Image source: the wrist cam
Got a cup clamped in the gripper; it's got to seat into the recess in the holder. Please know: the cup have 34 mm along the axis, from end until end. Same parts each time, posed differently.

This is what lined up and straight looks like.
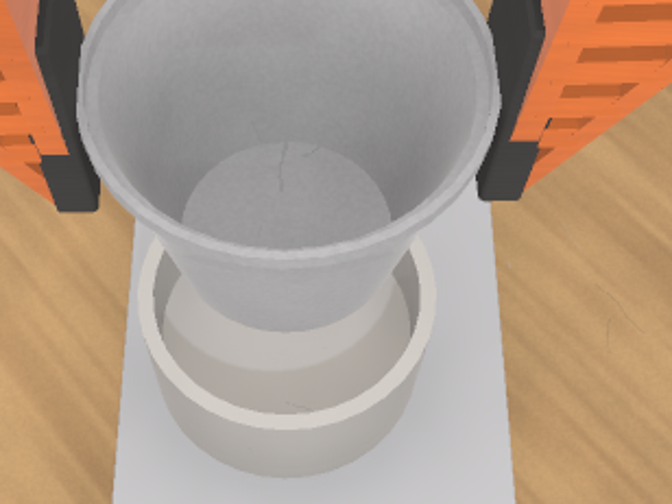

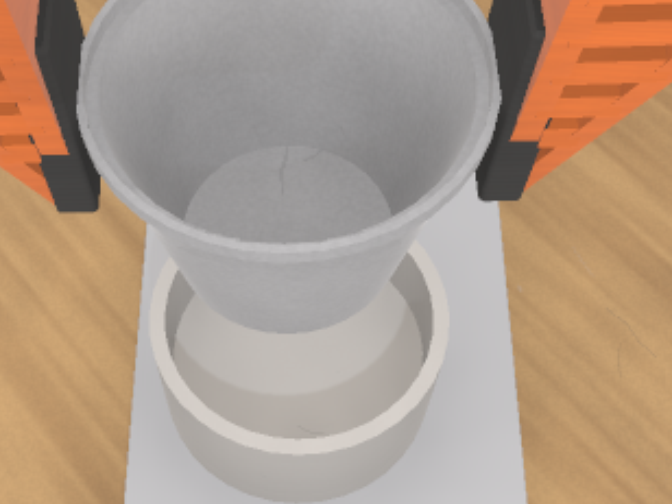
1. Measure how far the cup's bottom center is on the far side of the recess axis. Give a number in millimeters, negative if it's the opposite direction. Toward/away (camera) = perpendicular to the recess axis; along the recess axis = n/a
3.0
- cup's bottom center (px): [287, 234]

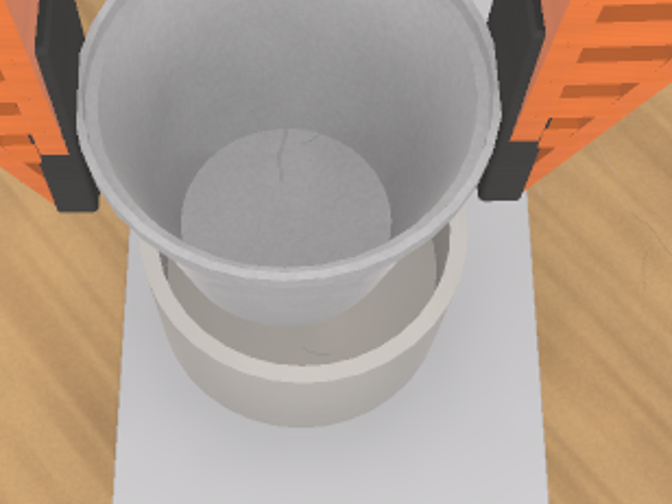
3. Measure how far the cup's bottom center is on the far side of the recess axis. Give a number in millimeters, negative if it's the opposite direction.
-0.4
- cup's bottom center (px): [285, 223]

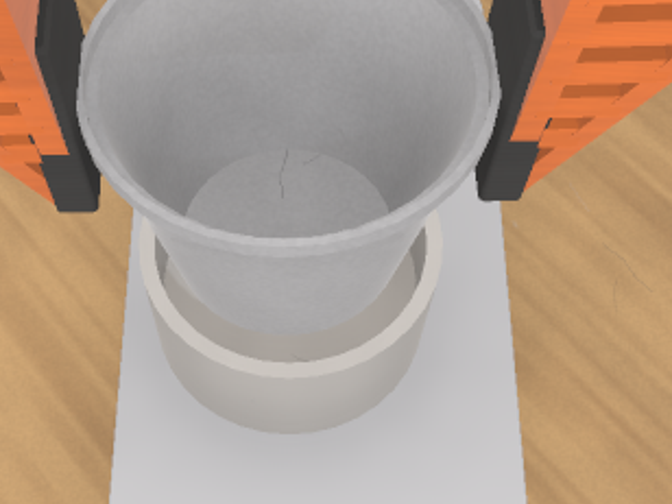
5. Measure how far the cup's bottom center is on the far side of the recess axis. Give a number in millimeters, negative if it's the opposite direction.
-7.3
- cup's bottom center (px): [287, 237]

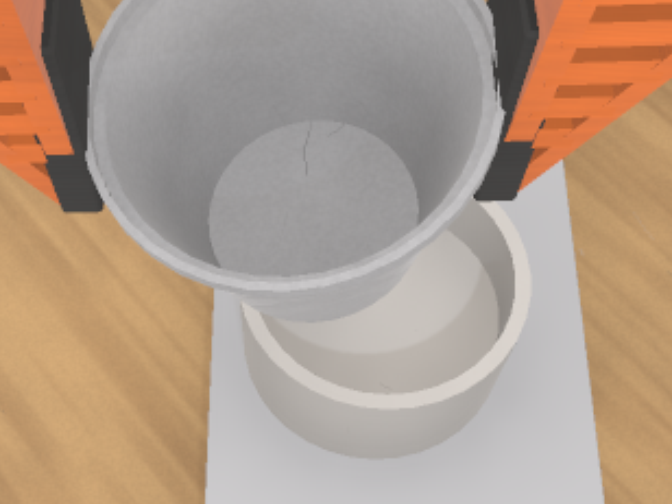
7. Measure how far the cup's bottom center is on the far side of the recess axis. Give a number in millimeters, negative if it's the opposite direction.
-3.8
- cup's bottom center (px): [312, 217]

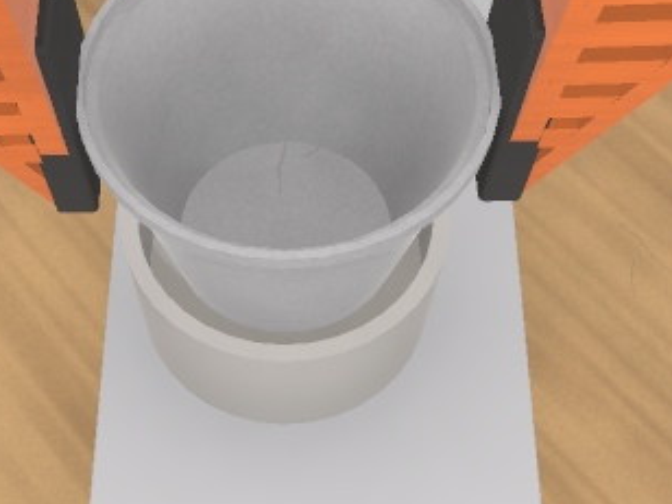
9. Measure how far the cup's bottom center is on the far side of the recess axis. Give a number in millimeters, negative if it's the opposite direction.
-3.8
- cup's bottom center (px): [285, 232]

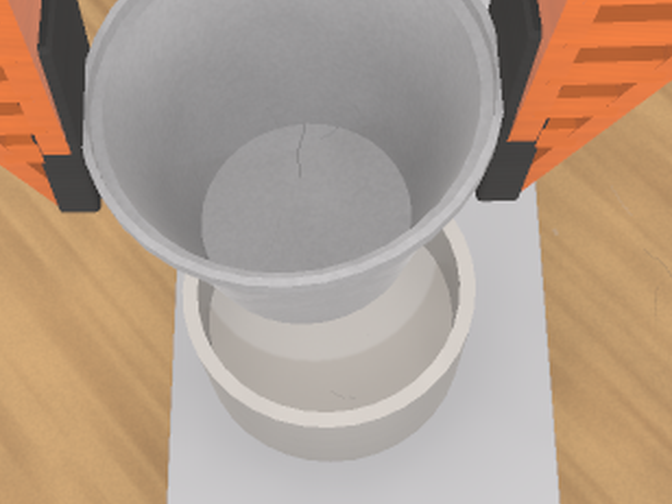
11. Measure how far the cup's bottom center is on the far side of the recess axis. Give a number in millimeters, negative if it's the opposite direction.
2.1
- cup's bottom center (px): [305, 219]

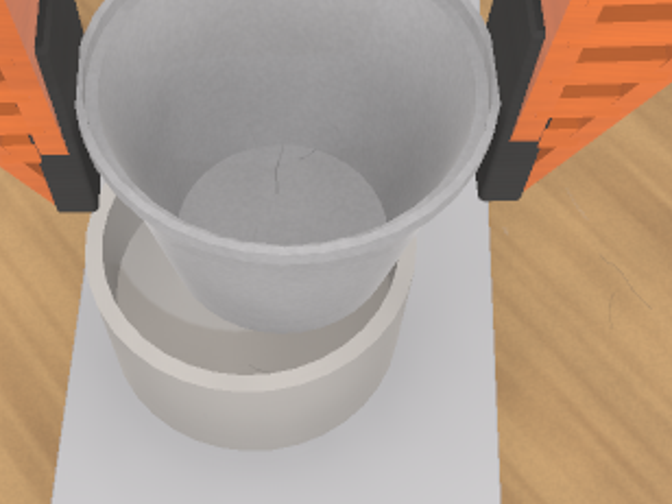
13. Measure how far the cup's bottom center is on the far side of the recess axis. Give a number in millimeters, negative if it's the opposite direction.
0.3
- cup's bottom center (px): [281, 234]
